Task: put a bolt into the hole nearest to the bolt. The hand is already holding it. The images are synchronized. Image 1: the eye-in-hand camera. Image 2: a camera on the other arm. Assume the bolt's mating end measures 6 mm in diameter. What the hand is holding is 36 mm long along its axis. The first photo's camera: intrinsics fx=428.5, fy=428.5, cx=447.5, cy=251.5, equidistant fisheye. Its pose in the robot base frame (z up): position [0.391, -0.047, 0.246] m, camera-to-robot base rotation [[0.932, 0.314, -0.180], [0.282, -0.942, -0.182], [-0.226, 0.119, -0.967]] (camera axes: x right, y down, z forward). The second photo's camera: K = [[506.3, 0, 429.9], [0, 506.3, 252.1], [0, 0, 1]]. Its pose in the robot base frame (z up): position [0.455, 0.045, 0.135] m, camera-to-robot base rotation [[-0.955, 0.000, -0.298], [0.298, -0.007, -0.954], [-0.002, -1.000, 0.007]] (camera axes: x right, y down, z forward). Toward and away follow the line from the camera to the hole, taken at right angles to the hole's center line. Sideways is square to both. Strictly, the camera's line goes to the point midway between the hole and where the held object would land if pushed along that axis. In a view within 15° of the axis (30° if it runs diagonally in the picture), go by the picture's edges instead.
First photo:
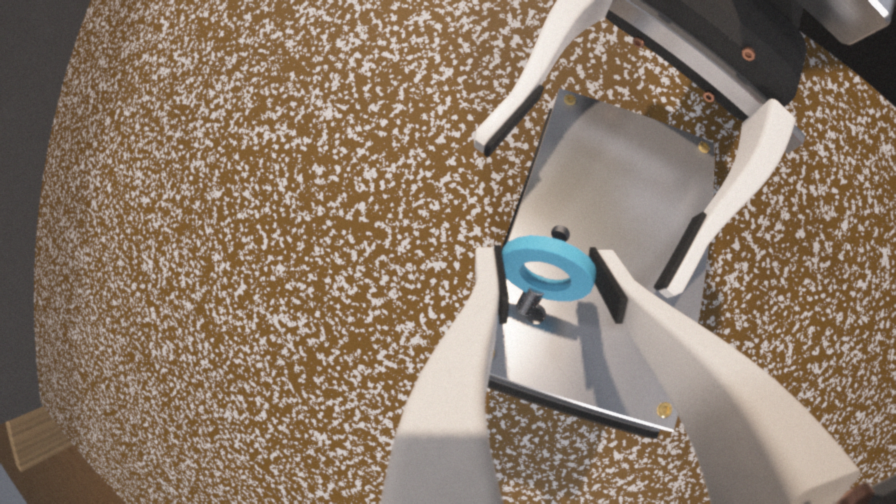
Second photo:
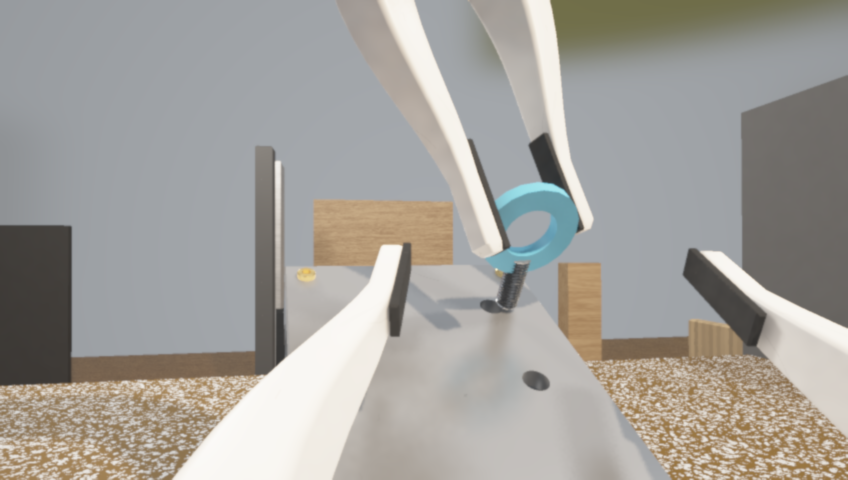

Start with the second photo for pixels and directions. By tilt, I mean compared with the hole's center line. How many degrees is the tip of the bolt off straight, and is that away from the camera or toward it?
9°, away from the camera
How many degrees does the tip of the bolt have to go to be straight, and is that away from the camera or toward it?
9°, toward the camera
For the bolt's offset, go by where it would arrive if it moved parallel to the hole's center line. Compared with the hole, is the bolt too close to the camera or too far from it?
Too far
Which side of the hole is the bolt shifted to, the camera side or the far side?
The far side, 1 mm.
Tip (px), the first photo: (525, 306)
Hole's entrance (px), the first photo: (535, 313)
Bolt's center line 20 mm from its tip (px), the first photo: (542, 277)
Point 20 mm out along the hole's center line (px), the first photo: (547, 294)
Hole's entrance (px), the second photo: (491, 306)
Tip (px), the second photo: (506, 302)
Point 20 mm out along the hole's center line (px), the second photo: (508, 241)
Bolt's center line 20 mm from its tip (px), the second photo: (523, 242)
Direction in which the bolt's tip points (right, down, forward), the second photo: [-0.12, 0.78, 0.61]
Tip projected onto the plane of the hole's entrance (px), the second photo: (505, 307)
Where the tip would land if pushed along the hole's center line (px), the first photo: (524, 307)
